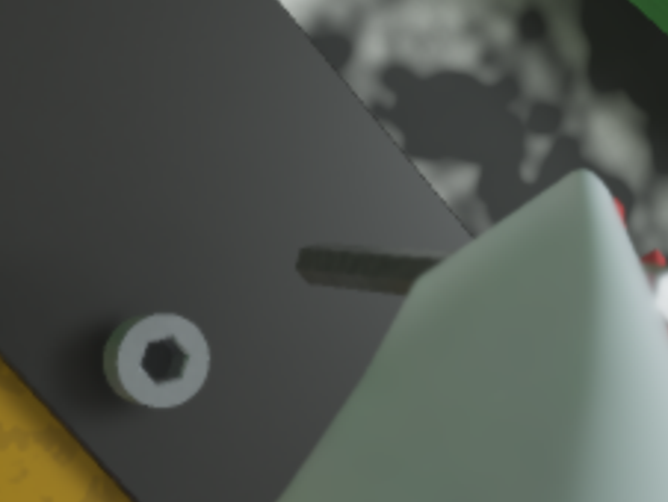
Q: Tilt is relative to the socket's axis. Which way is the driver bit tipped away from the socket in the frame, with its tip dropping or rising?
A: rising
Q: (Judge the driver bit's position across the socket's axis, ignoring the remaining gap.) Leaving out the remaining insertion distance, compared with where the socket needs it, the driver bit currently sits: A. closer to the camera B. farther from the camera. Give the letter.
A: B
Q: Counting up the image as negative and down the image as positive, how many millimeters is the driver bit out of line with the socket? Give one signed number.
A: -8.3 mm
